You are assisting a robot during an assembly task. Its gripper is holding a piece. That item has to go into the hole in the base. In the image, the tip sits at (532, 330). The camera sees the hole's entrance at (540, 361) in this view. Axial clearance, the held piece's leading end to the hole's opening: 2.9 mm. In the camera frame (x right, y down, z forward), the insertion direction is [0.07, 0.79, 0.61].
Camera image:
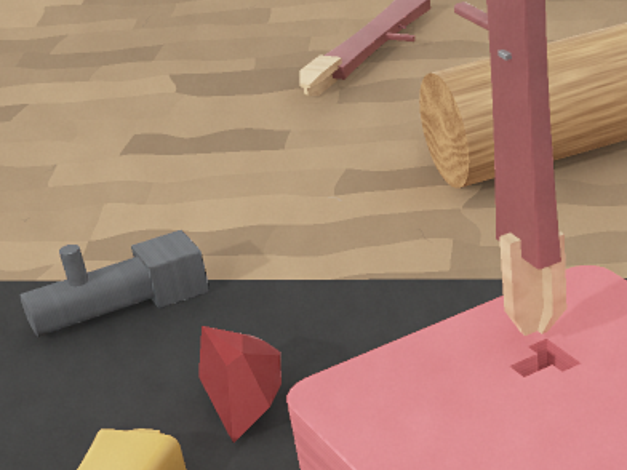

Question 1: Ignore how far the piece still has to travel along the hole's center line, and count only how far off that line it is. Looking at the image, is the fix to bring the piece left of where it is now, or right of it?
The fix is to bring it right.
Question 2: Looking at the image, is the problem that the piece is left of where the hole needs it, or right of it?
It's left of it.
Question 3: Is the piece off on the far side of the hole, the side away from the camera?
Yes
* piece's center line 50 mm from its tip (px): (516, 24)
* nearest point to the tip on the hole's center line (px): (539, 346)
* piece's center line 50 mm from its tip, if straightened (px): (516, 24)
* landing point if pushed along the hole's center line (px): (533, 345)
